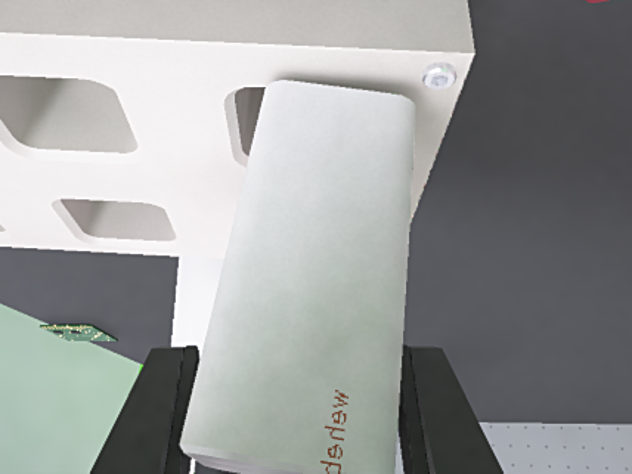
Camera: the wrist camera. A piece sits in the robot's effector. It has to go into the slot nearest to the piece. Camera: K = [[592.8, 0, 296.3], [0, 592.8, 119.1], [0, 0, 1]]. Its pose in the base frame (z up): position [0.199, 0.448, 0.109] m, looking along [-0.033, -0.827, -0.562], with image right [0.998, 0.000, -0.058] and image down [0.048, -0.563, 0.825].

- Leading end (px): x=337, y=127
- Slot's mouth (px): x=305, y=135
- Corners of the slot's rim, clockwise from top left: x=231, y=91, x=381, y=98, x=367, y=172, x=242, y=166
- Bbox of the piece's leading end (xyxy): [269, 77, 415, 169]
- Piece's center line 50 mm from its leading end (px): x=299, y=381
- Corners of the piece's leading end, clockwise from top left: x=269, y=77, x=415, y=96, x=395, y=169, x=273, y=152
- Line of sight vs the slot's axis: 57 degrees
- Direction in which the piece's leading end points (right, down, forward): [0.16, -0.82, 0.56]
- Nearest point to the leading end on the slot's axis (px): x=304, y=148
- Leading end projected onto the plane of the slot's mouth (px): x=337, y=114
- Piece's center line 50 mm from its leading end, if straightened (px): x=331, y=385
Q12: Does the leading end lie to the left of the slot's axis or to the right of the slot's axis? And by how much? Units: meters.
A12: Right, 0.0068 m
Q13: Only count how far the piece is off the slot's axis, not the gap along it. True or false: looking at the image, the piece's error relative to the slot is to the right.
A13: True
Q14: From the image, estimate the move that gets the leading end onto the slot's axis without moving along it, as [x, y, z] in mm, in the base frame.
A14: [-6.8, -9.2, 0.0]
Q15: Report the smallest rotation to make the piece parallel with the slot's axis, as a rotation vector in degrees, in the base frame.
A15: [0, 6, 0]
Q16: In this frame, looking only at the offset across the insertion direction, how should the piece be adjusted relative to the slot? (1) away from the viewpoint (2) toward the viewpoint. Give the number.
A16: 1
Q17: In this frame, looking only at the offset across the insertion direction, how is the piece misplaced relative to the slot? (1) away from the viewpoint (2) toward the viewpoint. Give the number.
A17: 2
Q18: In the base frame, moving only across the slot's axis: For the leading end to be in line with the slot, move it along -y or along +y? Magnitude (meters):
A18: -y, 0.0092 m
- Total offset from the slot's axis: 0.0114 m
